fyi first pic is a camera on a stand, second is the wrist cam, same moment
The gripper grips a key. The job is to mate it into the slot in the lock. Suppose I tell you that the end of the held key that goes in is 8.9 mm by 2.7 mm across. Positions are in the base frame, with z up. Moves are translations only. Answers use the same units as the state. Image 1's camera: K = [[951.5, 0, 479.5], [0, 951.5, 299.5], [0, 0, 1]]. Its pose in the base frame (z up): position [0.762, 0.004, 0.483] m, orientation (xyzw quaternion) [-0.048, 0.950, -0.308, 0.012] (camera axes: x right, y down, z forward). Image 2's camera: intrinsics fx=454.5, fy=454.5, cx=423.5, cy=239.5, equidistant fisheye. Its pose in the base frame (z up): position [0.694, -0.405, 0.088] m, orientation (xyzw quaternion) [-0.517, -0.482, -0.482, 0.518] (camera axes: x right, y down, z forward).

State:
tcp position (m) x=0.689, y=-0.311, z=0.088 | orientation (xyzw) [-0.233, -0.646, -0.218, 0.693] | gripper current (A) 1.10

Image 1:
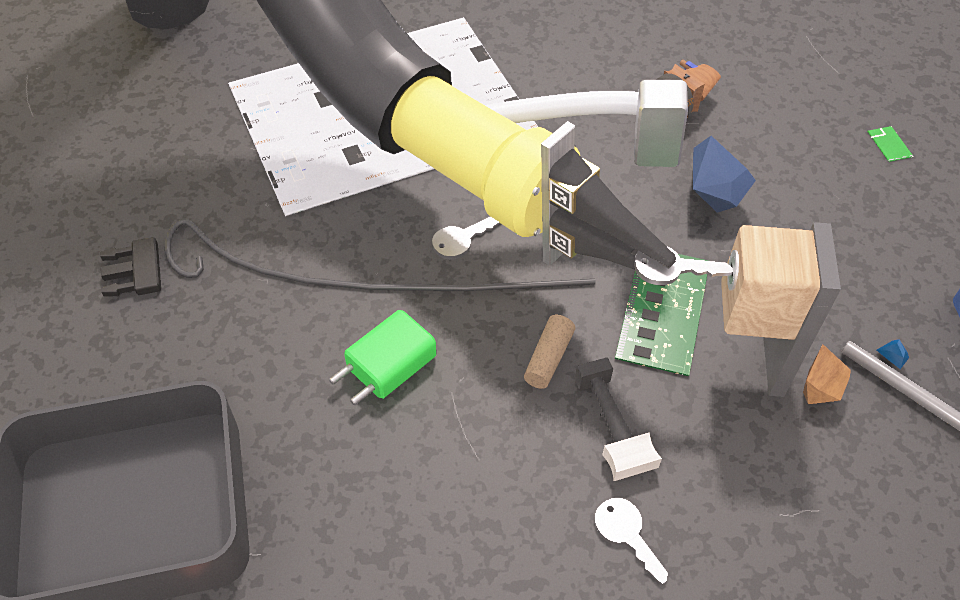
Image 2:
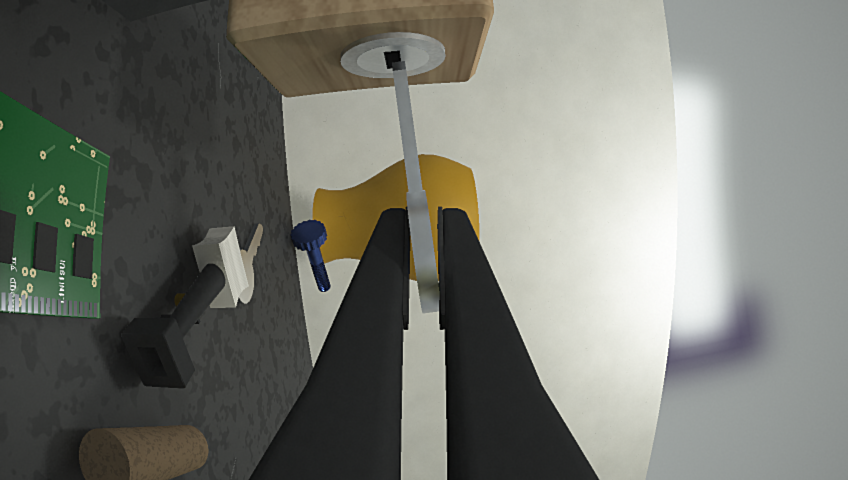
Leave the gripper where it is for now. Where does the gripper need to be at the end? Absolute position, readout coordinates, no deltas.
x=0.689, y=-0.311, z=0.088
